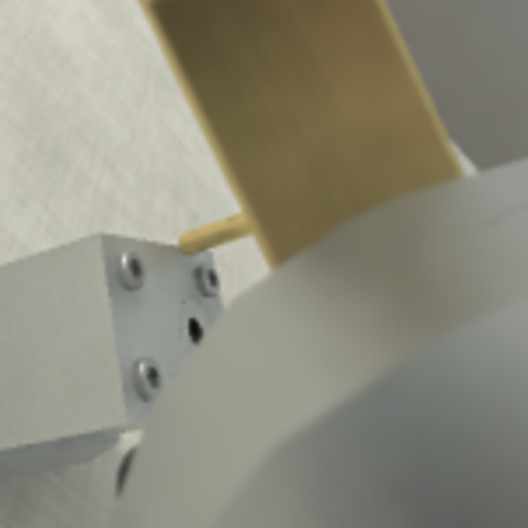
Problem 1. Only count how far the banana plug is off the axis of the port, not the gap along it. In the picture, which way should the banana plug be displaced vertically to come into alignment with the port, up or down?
Down
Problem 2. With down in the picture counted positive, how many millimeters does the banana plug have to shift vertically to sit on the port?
13.8 mm
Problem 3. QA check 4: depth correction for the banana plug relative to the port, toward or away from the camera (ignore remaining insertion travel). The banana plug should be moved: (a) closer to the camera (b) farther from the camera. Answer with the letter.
a
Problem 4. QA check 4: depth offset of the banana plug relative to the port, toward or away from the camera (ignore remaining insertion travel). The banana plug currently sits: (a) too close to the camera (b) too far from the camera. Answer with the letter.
b
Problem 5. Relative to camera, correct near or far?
Near
